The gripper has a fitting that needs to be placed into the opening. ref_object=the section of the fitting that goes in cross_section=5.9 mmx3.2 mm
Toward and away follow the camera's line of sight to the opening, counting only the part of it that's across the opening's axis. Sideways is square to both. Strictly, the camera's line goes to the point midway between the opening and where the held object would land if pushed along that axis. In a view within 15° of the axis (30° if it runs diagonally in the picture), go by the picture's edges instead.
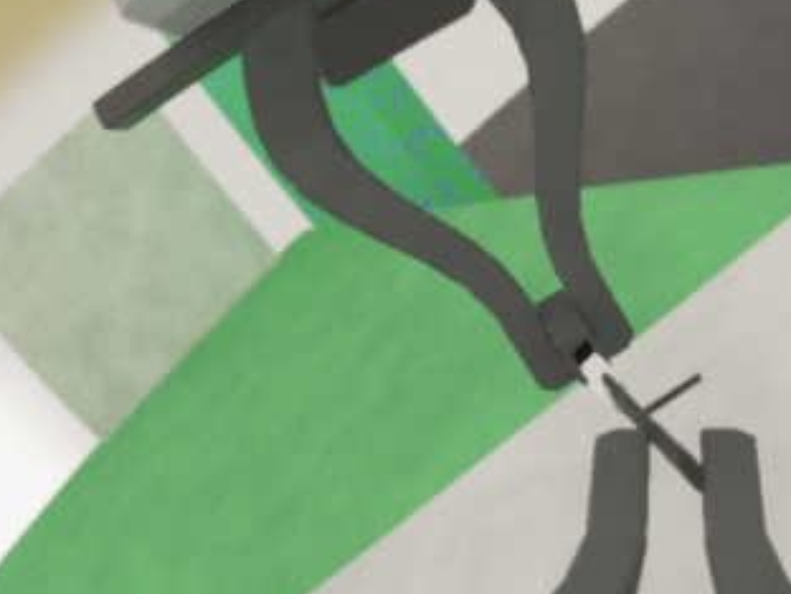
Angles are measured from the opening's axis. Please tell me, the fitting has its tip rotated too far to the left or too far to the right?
Too far to the left.
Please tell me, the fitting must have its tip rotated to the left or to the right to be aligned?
To the right.
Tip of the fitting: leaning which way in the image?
Left
